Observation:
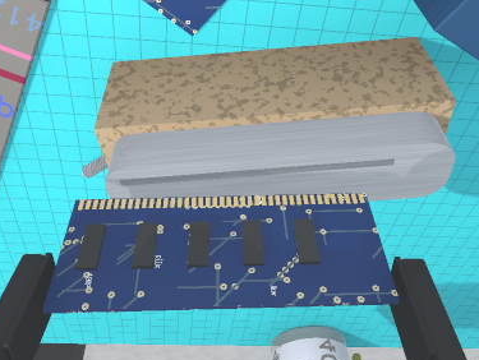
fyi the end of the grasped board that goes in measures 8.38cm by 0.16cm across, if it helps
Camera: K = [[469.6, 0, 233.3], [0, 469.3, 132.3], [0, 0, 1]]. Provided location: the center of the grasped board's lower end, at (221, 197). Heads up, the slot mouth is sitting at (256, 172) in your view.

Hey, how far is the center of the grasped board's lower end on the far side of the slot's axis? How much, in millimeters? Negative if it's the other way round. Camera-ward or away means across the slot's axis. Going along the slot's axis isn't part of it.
-1.8
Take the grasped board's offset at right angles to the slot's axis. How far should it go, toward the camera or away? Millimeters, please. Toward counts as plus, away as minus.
-1.8 mm
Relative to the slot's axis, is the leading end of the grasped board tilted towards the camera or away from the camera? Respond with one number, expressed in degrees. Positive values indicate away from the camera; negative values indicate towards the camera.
1.2
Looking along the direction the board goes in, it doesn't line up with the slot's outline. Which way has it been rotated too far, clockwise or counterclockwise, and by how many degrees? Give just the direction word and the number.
clockwise 4.0
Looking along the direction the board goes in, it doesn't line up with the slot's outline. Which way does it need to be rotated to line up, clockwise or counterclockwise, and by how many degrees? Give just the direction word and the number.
counterclockwise 4.0
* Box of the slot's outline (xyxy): [121, 159, 392, 185]
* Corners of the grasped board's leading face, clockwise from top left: (82, 198), (358, 192), (358, 196), (83, 202)
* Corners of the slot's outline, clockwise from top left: (121, 179), (392, 159), (390, 165), (123, 185)
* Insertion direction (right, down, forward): [-0.03, -0.67, 0.74]
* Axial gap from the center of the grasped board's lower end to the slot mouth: 10.8 mm
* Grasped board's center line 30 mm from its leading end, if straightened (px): (223, 293)
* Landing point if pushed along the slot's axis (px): (221, 170)
